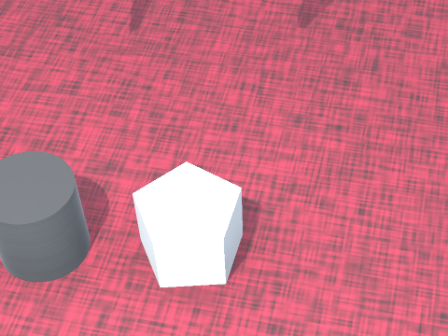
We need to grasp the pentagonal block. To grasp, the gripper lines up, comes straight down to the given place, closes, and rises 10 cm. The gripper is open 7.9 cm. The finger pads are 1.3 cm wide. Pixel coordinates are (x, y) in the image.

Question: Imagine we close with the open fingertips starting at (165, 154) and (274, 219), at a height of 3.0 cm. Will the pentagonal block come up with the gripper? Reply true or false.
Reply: true
